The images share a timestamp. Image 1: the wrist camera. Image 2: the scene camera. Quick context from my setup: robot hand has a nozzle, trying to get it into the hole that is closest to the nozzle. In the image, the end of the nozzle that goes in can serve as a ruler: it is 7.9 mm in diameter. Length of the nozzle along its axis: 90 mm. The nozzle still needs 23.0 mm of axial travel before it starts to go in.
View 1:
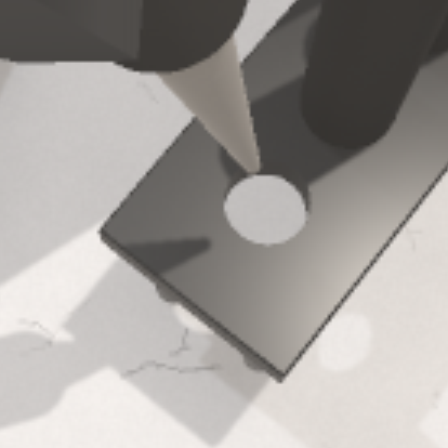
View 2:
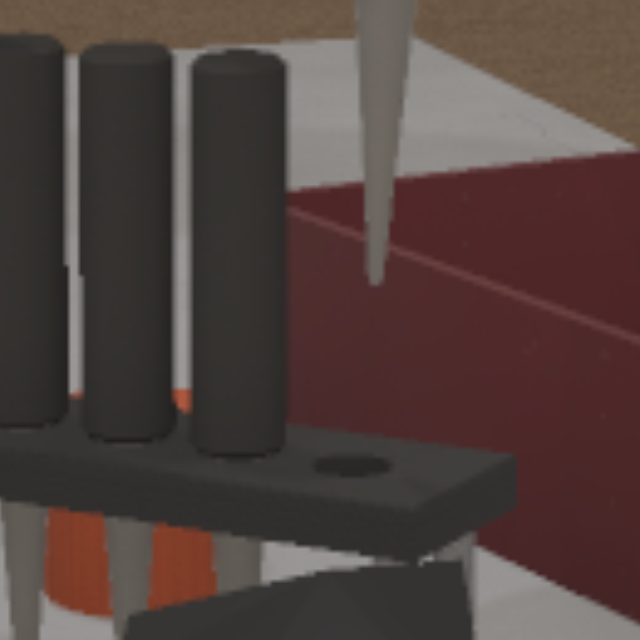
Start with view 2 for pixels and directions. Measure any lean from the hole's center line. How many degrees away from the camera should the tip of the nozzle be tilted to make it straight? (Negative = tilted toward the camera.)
-10°
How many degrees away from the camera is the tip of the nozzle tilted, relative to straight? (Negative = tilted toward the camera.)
10°
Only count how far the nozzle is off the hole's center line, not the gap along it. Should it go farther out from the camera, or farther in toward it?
Farther out from the camera, 2.1 mm.
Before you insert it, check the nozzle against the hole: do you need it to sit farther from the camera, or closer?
Farther
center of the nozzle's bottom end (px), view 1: [252, 166]
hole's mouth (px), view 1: [267, 201]
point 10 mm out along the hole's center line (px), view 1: [272, 179]
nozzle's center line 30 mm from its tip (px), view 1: [196, 57]
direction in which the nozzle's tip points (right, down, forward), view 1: [0.03, 0.24, 0.97]
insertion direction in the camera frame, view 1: [-0.15, 0.23, 0.96]
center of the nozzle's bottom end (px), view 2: [375, 282]
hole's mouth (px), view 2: [351, 465]
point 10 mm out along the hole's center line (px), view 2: [352, 384]
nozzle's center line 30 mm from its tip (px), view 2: [384, 41]
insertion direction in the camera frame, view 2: [0.04, 0.96, 0.26]
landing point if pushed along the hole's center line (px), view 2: [373, 470]
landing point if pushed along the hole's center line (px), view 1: [244, 219]
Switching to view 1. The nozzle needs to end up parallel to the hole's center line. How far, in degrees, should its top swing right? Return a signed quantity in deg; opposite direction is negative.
10
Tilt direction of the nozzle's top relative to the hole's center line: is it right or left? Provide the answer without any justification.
left
